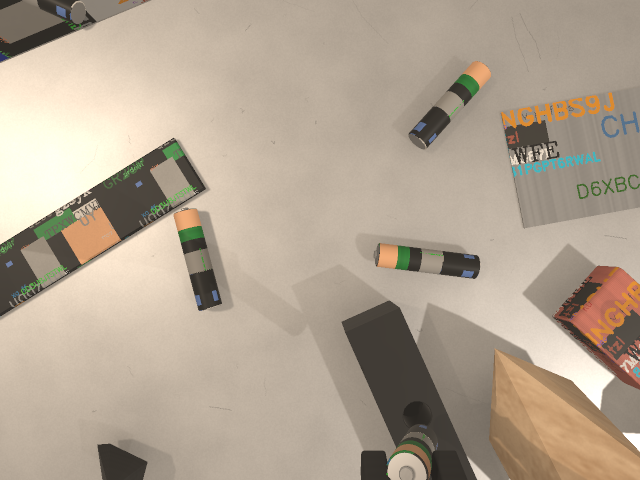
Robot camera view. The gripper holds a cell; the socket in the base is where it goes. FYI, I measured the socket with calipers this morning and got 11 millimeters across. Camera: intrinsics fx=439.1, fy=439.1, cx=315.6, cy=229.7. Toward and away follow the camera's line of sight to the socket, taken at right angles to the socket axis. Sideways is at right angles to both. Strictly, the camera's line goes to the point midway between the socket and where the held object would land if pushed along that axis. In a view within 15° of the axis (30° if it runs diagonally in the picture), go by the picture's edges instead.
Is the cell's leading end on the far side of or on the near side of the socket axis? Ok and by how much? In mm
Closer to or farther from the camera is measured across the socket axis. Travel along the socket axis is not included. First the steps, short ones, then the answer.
Tip at (421, 440), socket at (417, 415)
Gap along the axis ≈ 22.5 mm
Pushed straight in, it lands at (407, 415)
Its miss has a component of 5.3 px to the near side
Scale that way ≈ 2.6 px/mm
Offset = 5.3 / 2.6 = 2.0 mm
Final answer: near side, 2.0 mm
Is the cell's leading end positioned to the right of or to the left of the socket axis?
left
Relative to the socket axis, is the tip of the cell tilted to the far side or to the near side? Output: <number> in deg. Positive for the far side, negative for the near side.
20
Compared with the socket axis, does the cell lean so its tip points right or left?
right
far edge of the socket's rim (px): (424, 428)
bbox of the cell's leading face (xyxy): [406, 424, 437, 456]
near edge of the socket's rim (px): (410, 403)
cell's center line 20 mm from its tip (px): (416, 453)
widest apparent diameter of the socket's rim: 29 px
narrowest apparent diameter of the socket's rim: 28 px
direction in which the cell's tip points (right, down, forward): [0.31, 0.25, 0.92]
